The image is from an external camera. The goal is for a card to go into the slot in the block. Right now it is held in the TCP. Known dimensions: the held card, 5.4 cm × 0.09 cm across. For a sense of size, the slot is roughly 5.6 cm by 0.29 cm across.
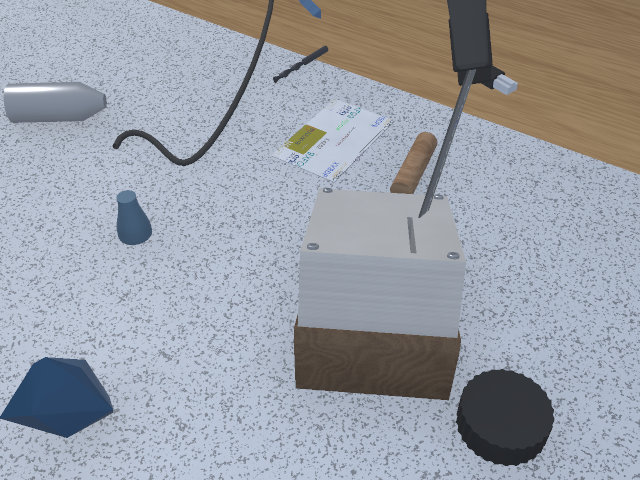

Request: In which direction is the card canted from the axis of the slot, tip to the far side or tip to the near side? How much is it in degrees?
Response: near side, 12°

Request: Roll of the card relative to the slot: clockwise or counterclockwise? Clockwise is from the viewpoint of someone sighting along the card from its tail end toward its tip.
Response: clockwise

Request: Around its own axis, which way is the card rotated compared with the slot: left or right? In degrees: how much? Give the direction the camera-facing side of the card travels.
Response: left, 10°

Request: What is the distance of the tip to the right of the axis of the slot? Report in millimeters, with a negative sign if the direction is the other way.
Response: 5.2

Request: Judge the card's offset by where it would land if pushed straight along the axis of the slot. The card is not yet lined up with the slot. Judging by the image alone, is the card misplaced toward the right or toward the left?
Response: Toward the right

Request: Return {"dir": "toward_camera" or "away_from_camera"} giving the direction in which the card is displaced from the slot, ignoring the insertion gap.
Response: {"dir": "toward_camera"}

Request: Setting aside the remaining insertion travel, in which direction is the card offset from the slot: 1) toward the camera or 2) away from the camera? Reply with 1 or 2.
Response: 1

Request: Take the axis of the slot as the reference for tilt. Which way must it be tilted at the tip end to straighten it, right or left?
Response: right

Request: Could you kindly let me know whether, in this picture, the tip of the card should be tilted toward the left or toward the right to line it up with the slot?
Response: The tip should be tilted toward the right.

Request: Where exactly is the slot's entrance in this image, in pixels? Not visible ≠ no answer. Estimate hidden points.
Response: (411, 233)

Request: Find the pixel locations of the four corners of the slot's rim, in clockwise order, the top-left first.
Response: (407, 217), (412, 217), (416, 253), (410, 253)

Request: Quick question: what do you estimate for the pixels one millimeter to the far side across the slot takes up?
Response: 0.6

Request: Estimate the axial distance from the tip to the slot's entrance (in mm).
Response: 14.5 mm

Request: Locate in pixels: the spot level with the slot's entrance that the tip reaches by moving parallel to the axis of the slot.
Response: (421, 241)

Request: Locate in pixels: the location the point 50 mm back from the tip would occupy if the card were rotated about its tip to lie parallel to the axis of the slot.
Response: (433, 112)

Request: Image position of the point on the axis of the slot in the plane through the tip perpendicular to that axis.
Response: (413, 207)
